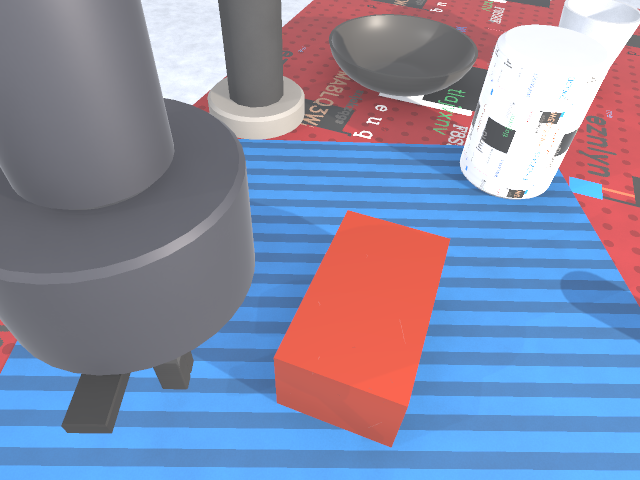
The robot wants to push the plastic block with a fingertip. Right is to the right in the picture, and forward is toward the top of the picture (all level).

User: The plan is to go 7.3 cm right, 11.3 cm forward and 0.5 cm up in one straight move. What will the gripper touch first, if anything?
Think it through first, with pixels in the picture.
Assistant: Path of the gripper's tip: [178, 374] to [325, 213]
Height above the table: 2.7 cm to 3.2 cm
Nothing is in the way.
Answer: Nothing
